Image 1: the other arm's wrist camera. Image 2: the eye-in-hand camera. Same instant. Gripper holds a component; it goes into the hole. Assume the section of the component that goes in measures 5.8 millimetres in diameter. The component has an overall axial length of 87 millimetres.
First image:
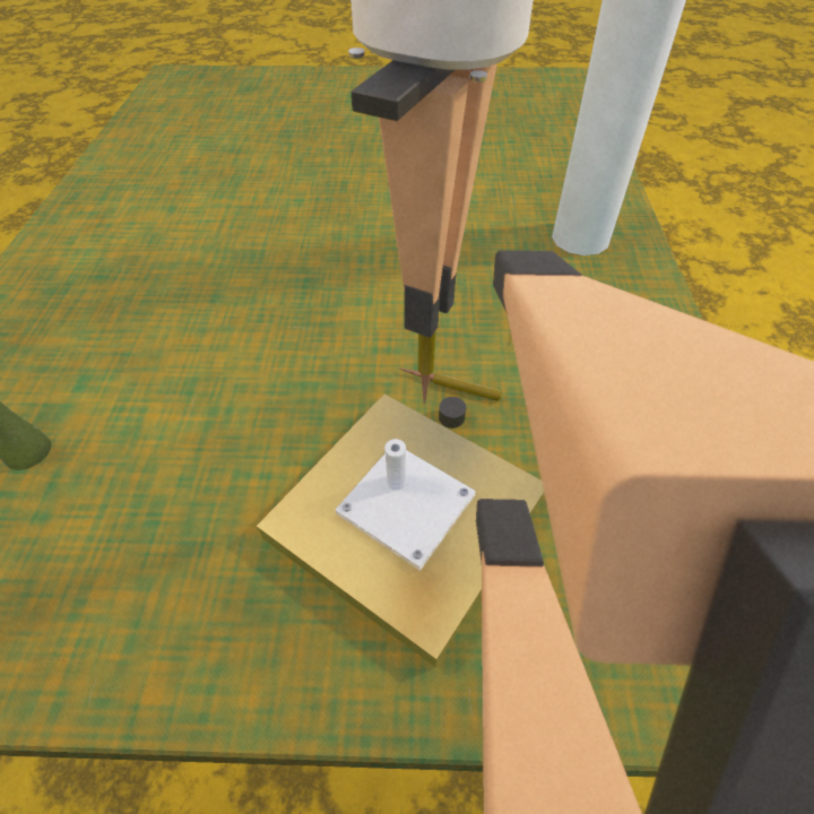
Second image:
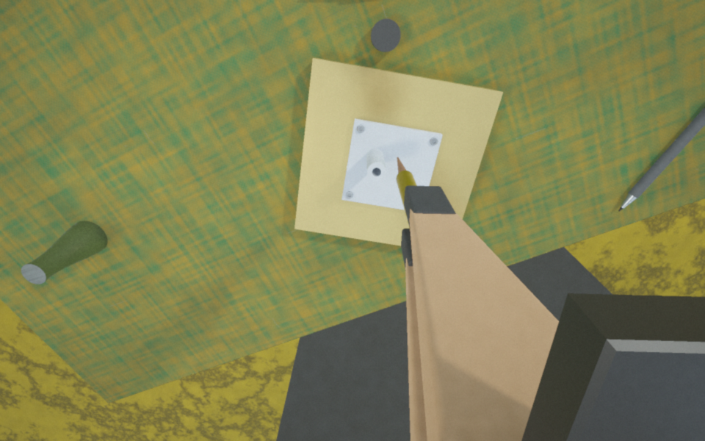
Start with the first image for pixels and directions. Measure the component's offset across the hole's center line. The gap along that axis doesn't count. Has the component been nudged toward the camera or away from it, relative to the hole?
Away from it
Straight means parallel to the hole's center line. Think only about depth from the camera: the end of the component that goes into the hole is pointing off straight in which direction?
Away from the camera
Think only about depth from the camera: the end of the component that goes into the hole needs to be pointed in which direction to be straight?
Toward the camera
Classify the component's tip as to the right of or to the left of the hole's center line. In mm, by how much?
17.5 mm right
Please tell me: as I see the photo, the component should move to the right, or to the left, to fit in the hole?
To the left
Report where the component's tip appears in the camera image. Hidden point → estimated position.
(424,403)
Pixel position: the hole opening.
(395,447)
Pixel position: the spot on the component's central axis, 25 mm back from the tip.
(425,376)
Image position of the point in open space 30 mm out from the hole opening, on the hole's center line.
(394,417)
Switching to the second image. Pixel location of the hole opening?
(376,172)
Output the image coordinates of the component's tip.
(397,157)
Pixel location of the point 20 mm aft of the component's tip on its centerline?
(401,170)
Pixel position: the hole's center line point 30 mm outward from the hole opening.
(378,187)
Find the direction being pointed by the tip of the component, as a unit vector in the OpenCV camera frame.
[0.00, -0.48, 0.88]
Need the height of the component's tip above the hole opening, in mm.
29.3
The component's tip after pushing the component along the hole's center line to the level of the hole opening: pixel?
(394,145)
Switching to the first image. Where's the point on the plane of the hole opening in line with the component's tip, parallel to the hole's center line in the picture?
(423,433)
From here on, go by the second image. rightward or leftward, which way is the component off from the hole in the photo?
rightward
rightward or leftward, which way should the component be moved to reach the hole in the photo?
leftward
